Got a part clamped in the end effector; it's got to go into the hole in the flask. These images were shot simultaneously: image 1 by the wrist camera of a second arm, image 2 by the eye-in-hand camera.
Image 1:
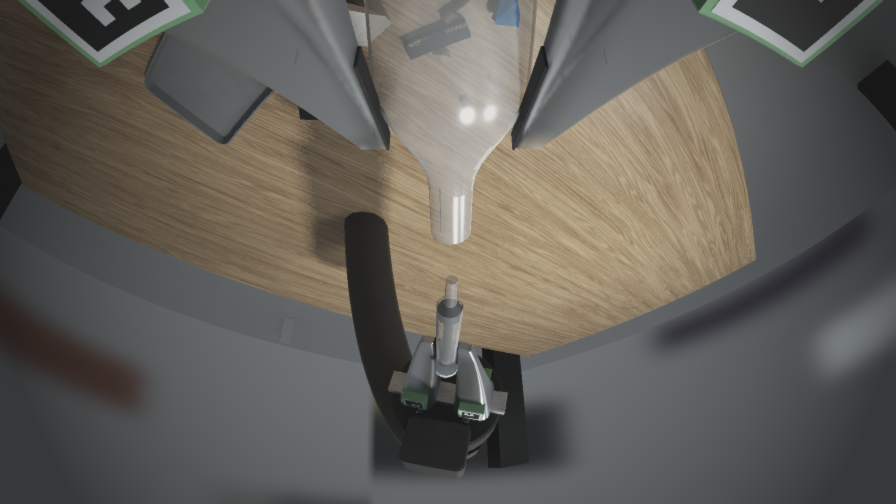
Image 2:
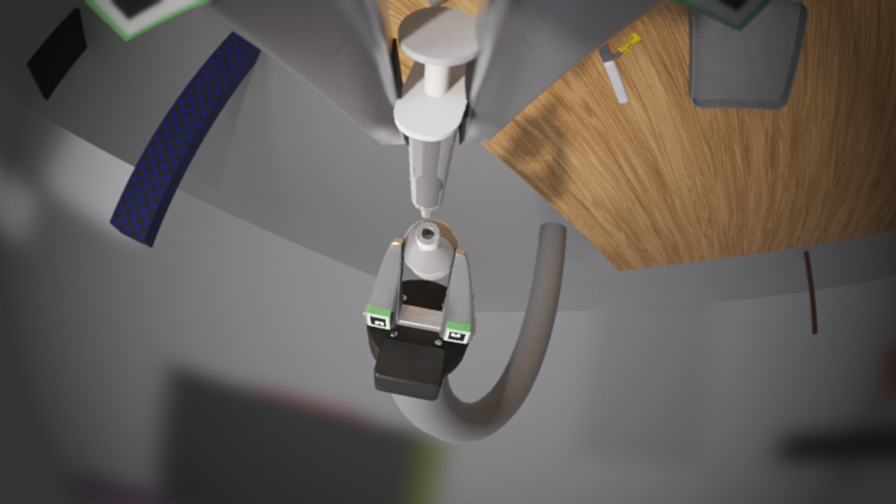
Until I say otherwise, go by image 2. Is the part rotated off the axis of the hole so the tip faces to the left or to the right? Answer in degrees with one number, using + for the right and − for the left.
-3
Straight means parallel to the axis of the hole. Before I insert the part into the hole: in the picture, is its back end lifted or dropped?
Lifted
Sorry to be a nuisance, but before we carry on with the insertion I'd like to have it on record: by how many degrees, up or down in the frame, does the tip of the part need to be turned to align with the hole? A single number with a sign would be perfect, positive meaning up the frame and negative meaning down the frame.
+4°
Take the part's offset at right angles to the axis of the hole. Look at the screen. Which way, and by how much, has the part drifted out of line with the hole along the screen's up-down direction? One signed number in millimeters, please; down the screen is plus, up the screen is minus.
-3.1 mm
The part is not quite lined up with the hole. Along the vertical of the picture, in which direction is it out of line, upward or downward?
Upward
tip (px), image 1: x=451, y=279
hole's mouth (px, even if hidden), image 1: x=450, y=231
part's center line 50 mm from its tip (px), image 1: x=447, y=337
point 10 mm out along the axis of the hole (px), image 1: x=450, y=254
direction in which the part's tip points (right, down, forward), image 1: [0.04, -0.65, -0.76]
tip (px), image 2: x=426, y=213
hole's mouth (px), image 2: x=428, y=233
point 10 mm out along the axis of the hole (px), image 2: x=427, y=229
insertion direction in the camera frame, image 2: [-0.04, 0.14, 0.99]
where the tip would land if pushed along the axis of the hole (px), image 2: x=428, y=227
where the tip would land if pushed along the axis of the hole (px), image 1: x=452, y=224
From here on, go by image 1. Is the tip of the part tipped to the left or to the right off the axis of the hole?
right
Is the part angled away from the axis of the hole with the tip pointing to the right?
yes
